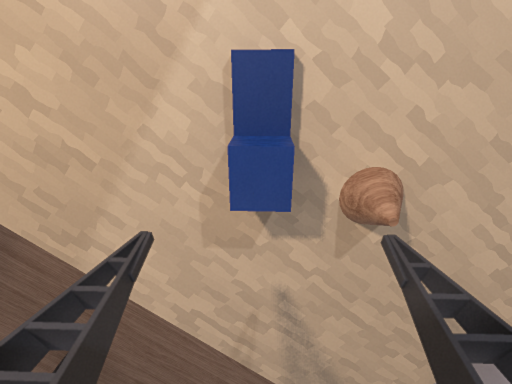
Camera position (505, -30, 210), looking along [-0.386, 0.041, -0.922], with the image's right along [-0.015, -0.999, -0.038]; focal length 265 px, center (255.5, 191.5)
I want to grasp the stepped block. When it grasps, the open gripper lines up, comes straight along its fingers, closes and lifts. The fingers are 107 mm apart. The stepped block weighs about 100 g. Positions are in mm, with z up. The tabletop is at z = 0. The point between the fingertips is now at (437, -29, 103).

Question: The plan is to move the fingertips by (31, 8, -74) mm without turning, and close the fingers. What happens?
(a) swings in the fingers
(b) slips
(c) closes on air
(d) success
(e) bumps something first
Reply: d

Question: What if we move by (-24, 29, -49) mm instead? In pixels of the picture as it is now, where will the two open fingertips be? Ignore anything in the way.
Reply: (144, 227) and (301, 229)

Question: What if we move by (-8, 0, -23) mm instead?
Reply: (171, 225) and (362, 227)
